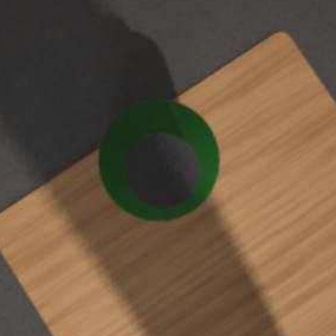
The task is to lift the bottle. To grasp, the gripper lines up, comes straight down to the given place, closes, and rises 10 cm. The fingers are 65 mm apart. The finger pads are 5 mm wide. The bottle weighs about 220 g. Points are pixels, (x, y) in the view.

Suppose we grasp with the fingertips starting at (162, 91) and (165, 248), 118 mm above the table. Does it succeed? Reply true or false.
true
